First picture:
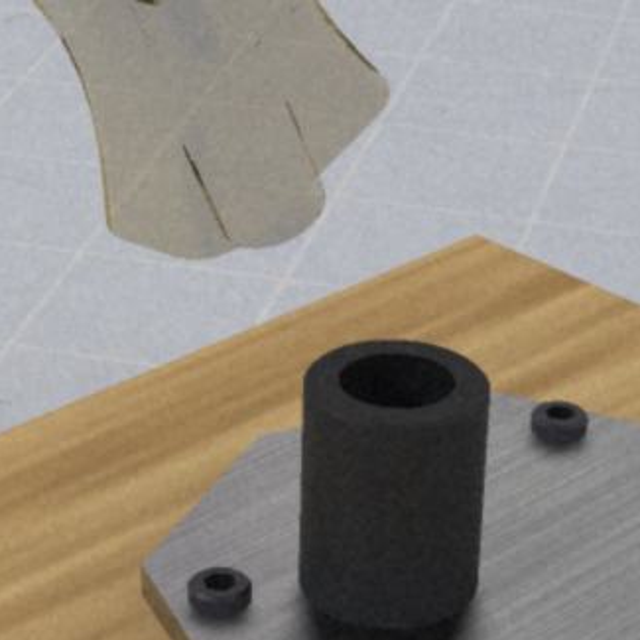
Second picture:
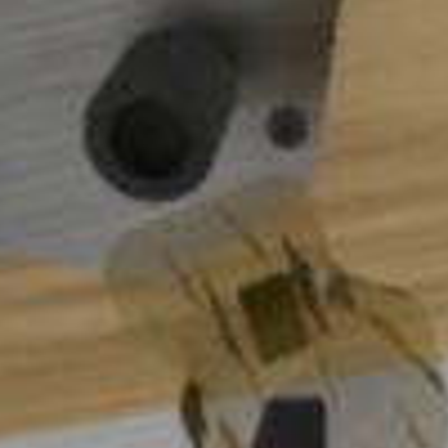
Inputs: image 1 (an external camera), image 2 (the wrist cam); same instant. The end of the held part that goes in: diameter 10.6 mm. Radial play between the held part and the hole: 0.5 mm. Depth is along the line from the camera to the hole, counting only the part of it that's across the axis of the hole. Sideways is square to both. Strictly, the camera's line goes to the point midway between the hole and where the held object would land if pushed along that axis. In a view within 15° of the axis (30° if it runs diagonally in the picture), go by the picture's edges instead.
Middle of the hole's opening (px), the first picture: [396, 380]
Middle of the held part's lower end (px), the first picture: [274, 213]
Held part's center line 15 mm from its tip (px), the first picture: [219, 89]
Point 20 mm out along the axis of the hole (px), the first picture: [405, 193]
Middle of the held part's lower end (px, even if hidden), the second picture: [205, 246]
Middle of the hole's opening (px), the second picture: [149, 140]
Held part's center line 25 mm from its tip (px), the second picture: [267, 328]
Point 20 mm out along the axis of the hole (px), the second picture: [121, 195]
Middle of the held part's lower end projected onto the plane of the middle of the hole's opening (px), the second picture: [222, 197]
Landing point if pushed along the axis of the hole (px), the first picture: [271, 369]
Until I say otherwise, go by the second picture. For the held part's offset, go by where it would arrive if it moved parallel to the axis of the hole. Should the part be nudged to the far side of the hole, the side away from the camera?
No
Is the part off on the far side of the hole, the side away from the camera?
Yes
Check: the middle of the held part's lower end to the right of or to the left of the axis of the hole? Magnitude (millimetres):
Right, 12 mm
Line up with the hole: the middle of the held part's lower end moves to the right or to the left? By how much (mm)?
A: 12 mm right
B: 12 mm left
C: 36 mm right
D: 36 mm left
B
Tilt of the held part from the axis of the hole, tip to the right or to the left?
Left
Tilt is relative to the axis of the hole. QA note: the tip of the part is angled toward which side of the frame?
Left
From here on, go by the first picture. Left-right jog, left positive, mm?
-12 mm
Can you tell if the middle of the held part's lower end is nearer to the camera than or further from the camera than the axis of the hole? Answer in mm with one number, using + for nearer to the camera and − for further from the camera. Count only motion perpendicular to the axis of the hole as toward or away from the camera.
-2
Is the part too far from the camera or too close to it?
Too far from the camera, by 2 mm.
